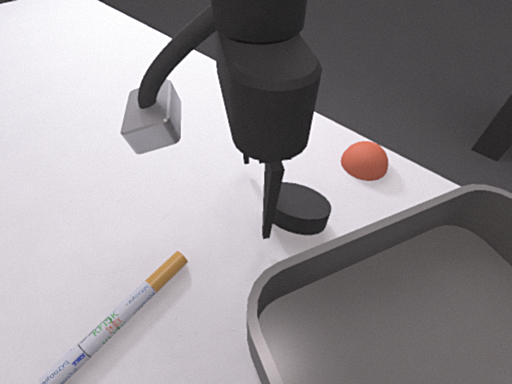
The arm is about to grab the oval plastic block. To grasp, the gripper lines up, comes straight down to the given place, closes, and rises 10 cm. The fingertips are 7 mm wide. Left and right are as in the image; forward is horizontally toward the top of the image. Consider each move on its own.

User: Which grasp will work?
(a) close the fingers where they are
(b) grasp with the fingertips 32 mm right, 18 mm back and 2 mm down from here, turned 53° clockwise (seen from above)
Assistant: (b)
